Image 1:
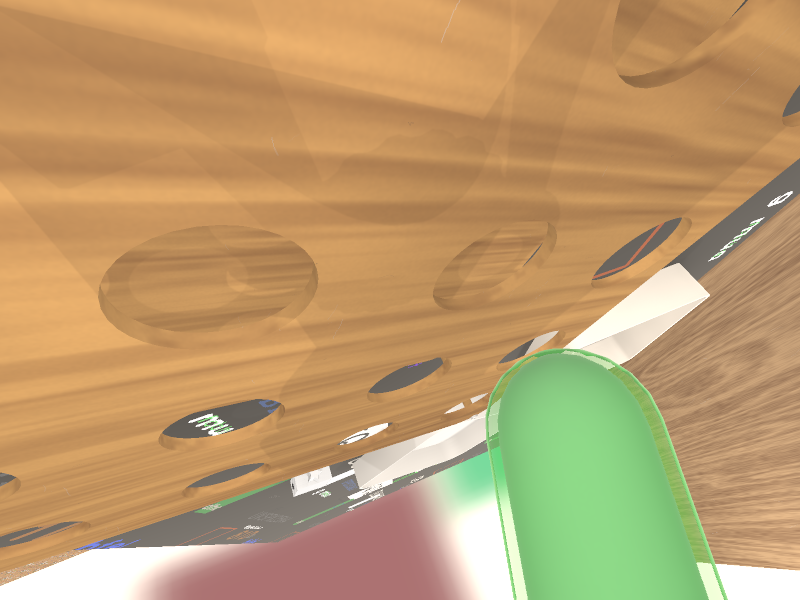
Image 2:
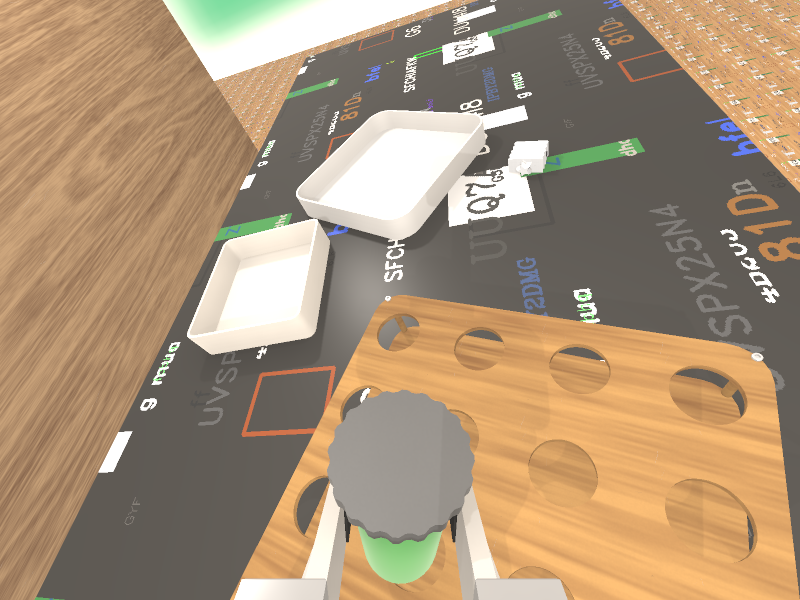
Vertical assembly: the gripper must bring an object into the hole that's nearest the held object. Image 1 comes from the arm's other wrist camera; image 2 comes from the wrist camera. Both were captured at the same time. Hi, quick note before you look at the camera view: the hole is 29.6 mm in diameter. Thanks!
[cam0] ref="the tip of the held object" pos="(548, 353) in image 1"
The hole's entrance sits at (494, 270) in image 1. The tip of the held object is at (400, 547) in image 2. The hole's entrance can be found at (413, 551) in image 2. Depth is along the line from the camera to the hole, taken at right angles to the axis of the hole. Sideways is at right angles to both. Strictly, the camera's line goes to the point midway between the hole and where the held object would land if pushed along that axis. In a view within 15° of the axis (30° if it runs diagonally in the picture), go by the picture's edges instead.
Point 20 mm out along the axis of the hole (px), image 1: (545, 348)
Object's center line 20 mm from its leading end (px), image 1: (578, 466)
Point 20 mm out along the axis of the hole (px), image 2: (401, 546)
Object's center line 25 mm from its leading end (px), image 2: (400, 530)
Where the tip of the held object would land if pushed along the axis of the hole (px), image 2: (413, 552)
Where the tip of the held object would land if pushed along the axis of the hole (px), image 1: (495, 269)
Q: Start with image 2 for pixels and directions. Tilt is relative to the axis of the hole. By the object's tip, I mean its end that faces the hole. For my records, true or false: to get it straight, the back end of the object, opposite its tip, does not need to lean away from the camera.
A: False
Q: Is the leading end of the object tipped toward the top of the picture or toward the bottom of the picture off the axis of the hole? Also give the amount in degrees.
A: Down, 12°
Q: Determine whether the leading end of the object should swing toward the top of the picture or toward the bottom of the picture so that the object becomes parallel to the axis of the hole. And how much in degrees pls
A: Up, 12°
